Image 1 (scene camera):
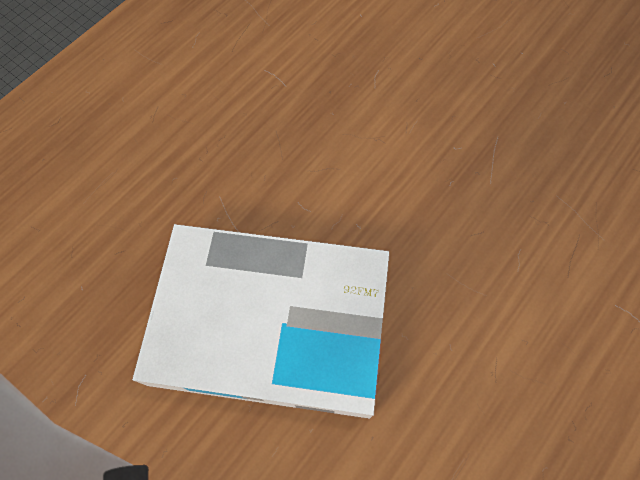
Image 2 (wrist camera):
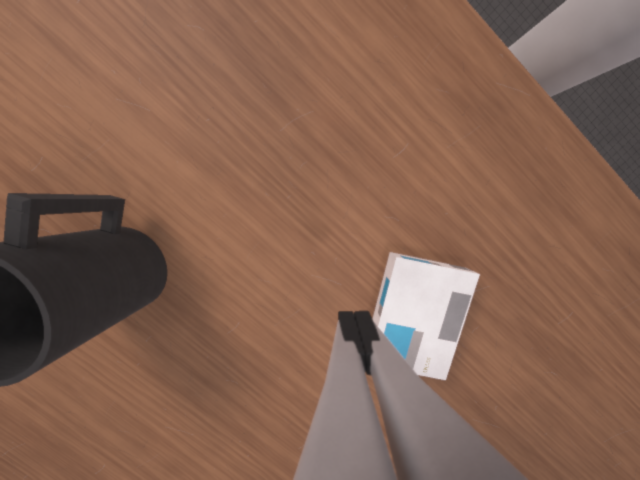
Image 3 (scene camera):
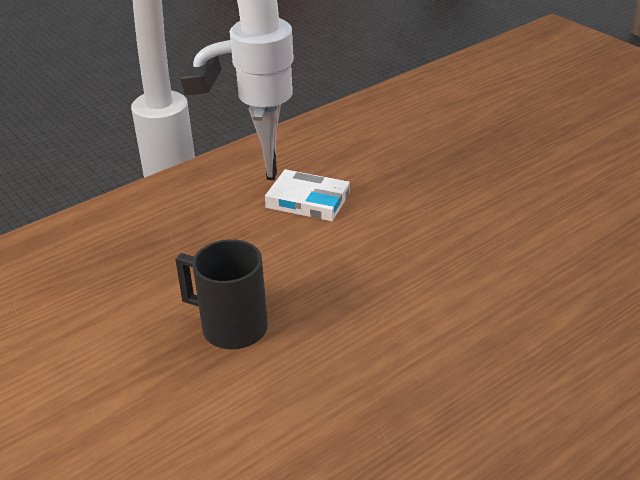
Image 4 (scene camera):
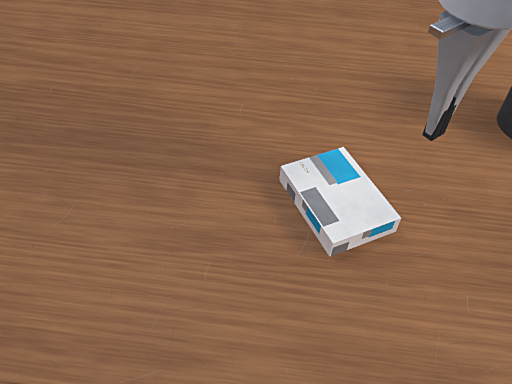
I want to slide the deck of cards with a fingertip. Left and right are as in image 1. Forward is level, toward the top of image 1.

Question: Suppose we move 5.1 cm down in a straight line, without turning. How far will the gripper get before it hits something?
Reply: All the way
